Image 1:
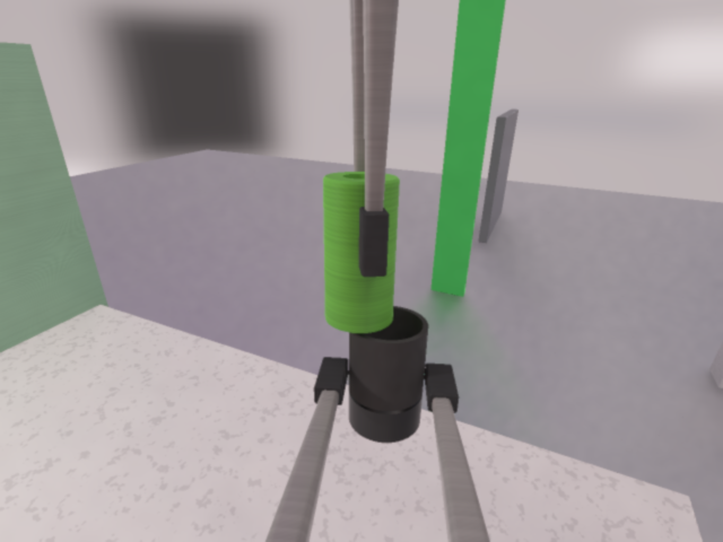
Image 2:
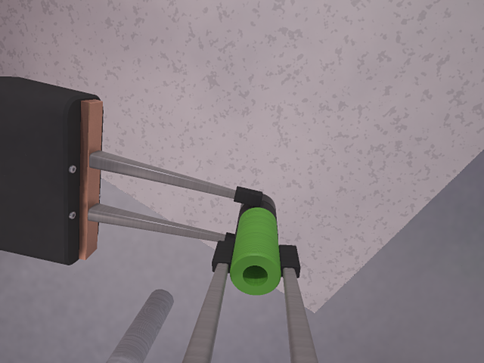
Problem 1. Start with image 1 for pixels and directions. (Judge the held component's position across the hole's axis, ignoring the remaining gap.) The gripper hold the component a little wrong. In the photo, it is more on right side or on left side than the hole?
Left side

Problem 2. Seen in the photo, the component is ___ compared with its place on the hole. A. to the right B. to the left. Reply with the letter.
B

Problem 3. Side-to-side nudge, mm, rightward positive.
10.8 mm

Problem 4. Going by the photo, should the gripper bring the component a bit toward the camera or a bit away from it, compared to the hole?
A bit away from the camera, 1.3 mm.

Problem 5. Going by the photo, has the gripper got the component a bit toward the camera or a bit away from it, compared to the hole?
A bit toward the camera, 1.3 mm.
